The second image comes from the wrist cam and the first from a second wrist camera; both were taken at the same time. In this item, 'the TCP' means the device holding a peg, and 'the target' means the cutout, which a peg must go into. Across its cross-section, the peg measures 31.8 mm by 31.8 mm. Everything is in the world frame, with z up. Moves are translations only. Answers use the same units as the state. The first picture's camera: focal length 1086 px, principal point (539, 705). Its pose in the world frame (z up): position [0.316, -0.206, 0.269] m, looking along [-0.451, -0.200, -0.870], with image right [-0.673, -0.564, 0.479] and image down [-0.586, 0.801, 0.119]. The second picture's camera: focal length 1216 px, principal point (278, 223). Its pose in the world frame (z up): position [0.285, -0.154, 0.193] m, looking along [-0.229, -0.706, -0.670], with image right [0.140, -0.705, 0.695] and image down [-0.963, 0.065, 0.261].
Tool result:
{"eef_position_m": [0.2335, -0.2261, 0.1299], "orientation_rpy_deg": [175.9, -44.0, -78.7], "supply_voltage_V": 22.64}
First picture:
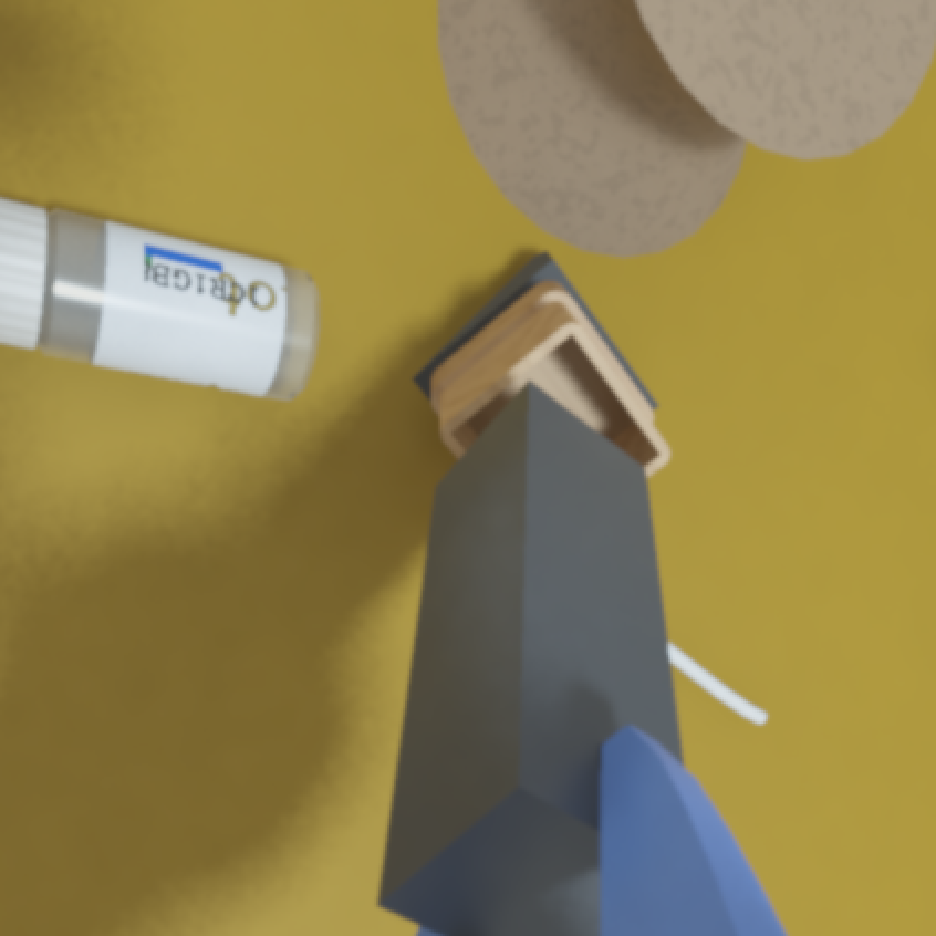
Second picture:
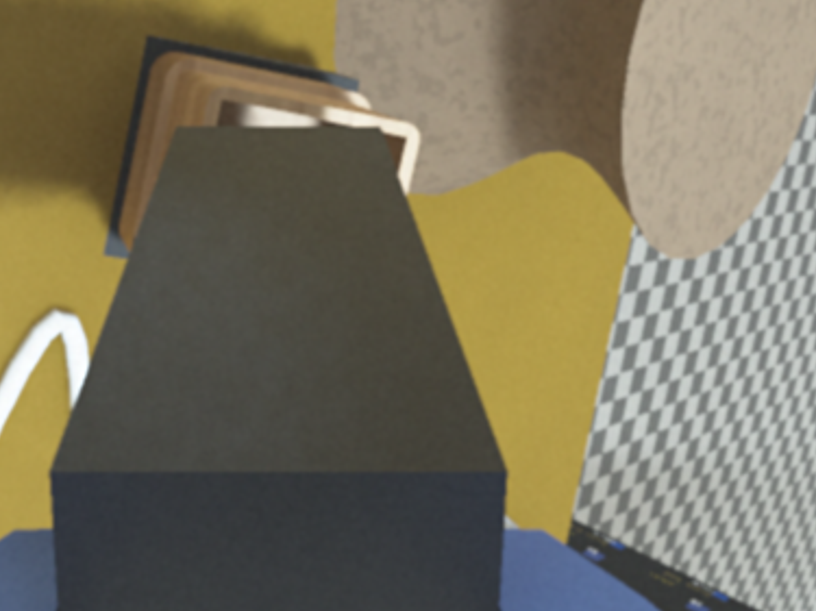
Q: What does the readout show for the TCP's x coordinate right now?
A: 0.2335 m
